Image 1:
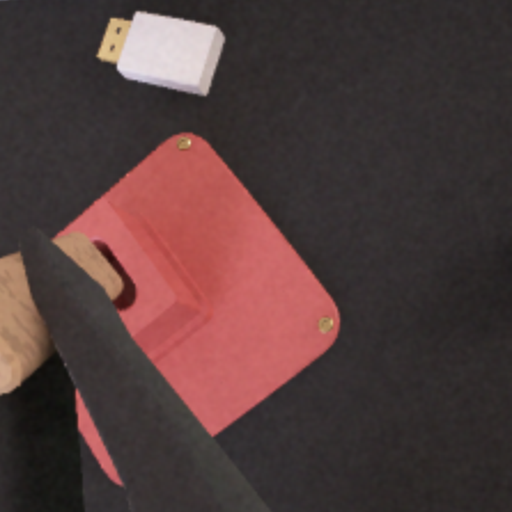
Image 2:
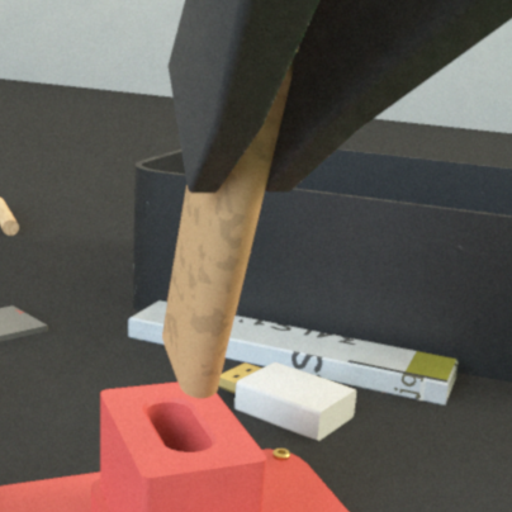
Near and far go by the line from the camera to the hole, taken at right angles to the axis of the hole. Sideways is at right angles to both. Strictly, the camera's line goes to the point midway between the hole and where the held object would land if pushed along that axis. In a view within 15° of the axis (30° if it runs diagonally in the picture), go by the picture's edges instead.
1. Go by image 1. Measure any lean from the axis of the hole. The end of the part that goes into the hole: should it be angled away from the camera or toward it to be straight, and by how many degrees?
Toward the camera, 18°

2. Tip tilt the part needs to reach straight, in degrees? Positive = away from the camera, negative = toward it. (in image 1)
-18°

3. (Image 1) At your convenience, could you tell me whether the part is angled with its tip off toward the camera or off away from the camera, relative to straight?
Away

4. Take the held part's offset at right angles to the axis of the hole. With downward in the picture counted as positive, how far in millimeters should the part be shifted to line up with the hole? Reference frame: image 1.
+0.9 mm

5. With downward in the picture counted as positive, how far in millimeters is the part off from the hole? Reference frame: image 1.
-0.9 mm

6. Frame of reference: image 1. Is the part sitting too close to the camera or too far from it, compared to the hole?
Too close

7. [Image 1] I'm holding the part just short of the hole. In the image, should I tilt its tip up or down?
Down

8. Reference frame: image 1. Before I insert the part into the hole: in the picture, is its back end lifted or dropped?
Dropped
